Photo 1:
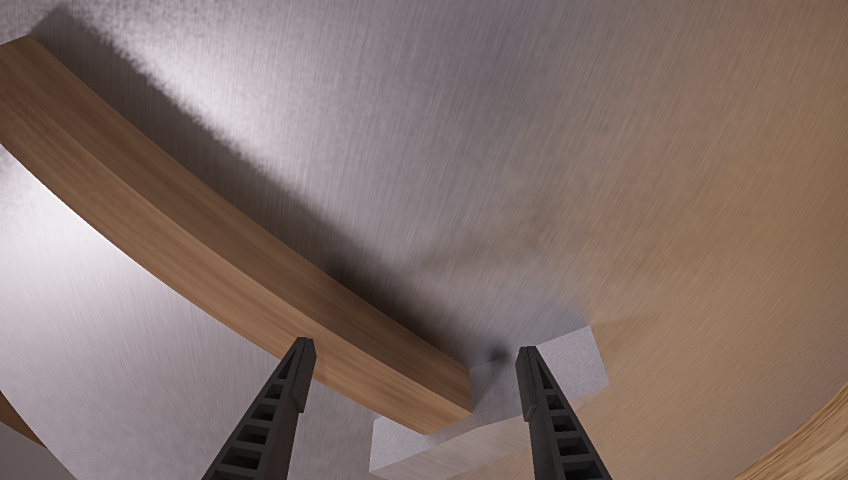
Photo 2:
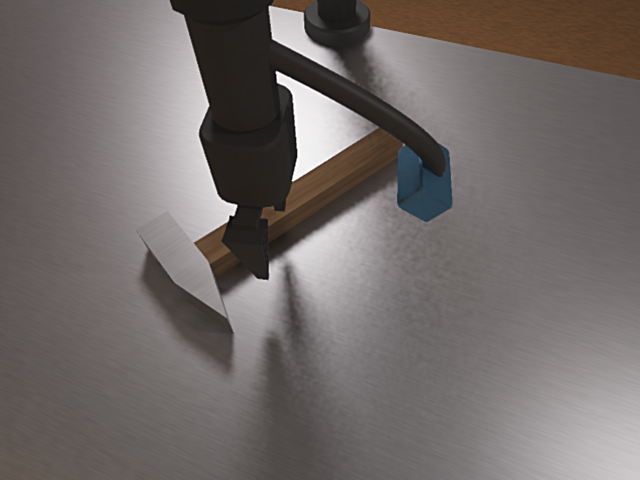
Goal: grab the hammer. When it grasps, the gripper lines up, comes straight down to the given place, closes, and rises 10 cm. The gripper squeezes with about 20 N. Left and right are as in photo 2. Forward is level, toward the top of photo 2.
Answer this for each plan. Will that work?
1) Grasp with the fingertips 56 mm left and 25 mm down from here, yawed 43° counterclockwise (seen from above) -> Yes.
